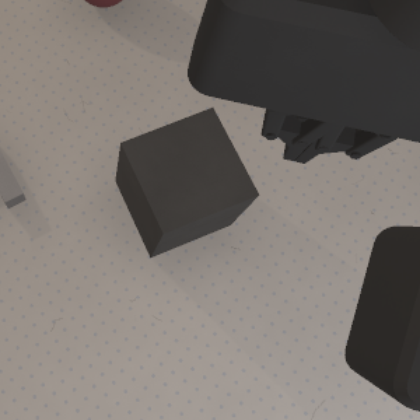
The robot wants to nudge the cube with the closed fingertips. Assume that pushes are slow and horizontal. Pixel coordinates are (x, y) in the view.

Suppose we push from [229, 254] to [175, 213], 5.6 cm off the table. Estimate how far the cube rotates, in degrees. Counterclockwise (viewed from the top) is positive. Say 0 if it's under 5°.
-25
